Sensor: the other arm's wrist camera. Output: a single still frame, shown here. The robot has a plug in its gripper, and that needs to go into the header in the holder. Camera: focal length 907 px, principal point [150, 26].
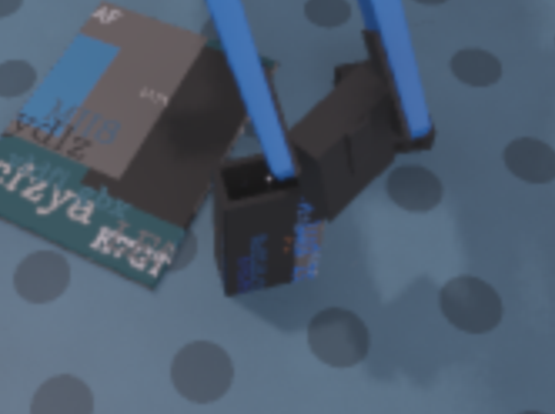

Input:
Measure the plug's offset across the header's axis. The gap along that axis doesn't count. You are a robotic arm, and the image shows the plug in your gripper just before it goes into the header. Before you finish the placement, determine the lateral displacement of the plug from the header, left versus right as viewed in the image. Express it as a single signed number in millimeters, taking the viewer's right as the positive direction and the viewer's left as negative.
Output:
+17.9 mm
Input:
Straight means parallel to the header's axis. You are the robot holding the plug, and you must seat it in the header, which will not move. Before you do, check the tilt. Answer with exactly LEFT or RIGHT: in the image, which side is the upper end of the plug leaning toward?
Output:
LEFT
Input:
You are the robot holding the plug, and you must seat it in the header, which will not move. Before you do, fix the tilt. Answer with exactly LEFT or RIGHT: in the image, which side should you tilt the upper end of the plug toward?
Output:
RIGHT
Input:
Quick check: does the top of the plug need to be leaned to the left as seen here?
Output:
No.
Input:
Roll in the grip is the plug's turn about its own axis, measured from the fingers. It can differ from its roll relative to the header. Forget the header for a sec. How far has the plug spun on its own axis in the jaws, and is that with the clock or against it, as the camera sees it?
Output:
29 degrees against the clock
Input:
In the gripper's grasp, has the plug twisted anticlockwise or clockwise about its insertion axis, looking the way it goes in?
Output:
Anticlockwise
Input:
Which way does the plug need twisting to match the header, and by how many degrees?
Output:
Clockwise, 29°
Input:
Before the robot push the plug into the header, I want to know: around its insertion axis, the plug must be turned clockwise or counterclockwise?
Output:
Clockwise
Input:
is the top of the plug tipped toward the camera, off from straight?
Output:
yes
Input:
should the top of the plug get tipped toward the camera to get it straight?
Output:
no
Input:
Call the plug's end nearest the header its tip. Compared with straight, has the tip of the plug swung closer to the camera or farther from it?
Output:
farther
